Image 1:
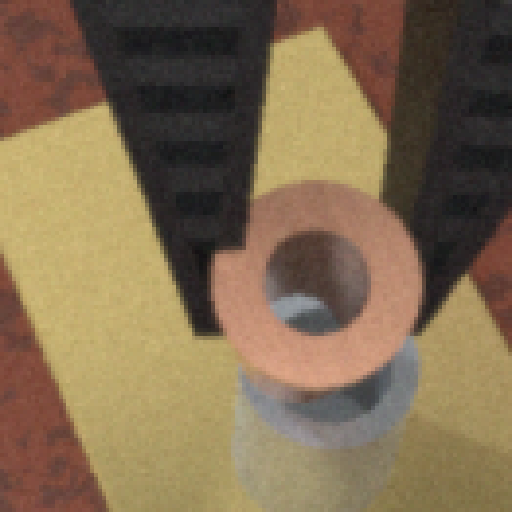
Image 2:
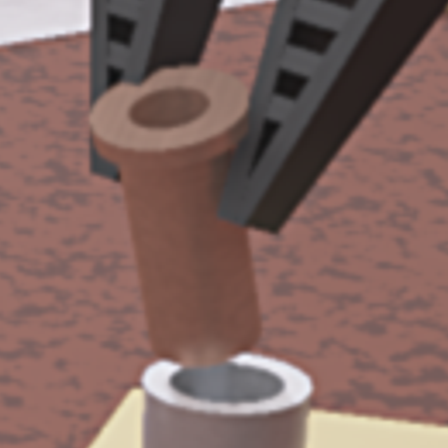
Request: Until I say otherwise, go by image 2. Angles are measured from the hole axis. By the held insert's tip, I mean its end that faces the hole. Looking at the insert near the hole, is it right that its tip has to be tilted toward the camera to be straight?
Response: Yes
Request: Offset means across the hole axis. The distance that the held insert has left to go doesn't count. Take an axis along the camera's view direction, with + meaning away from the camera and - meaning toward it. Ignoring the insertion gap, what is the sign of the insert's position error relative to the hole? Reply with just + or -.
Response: +
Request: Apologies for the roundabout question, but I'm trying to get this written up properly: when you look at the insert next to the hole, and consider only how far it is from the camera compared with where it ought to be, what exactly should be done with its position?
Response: Move it closer to the camera
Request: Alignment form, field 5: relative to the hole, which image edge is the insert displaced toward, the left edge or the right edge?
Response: Left edge
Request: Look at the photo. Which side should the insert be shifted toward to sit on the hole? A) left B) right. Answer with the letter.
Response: B
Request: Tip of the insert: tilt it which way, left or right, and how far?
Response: 10.2° to the left
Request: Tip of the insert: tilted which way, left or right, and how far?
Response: 10.2° to the right
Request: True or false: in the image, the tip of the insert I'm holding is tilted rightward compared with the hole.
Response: True
